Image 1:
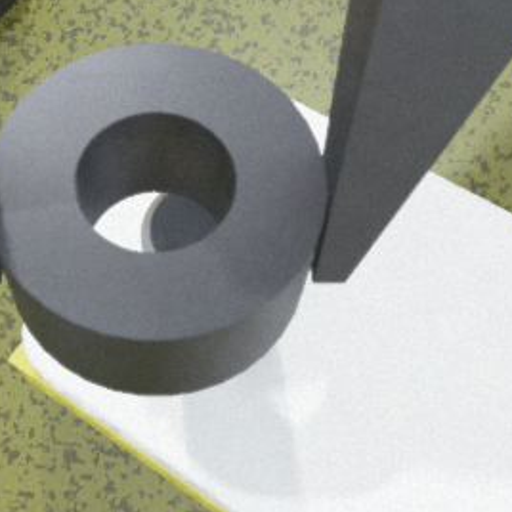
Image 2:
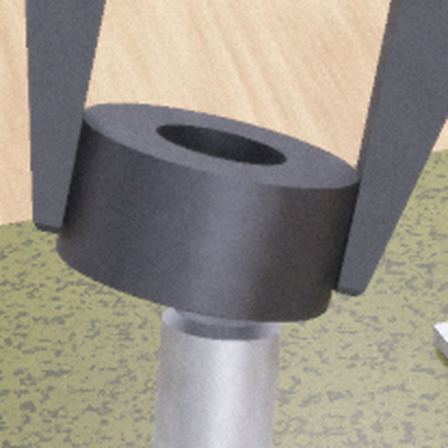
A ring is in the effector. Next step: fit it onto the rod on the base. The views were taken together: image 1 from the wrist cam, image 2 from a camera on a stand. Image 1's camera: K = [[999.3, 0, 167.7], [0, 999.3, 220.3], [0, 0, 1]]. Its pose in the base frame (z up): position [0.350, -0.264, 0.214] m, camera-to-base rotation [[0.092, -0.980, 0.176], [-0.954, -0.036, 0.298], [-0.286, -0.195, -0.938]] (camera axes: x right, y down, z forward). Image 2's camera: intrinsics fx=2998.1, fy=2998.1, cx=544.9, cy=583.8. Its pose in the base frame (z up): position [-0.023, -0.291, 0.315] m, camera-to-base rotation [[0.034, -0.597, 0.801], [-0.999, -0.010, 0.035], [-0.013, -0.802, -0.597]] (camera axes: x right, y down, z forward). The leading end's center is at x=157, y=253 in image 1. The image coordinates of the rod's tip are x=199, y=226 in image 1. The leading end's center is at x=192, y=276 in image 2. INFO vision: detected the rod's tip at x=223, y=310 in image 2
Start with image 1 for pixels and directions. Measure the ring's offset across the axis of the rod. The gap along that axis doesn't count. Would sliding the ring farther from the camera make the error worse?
No
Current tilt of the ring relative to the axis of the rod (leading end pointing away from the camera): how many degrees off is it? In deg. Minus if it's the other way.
-1
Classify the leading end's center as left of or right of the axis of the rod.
left
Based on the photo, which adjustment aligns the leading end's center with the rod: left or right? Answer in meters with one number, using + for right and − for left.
0.0071
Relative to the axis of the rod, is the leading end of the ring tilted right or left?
left
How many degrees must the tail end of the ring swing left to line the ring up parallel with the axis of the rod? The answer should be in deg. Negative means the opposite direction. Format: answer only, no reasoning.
9
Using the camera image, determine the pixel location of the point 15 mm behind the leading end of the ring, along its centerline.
x=156, y=202
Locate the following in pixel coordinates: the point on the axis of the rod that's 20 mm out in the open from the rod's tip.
x=183, y=165
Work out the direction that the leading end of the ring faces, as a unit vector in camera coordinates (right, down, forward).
[0.00, 0.47, 0.88]
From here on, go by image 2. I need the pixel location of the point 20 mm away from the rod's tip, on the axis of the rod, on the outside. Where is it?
x=232, y=186
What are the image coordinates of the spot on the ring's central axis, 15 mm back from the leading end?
x=213, y=182
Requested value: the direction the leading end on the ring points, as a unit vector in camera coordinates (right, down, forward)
[-0.24, 0.92, 0.31]
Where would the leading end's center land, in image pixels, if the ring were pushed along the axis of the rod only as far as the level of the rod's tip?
x=189, y=322
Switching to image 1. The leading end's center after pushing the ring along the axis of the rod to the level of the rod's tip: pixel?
x=164, y=273
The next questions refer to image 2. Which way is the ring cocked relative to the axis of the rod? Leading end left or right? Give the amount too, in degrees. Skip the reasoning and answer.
8° left
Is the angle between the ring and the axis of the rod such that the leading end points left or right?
left
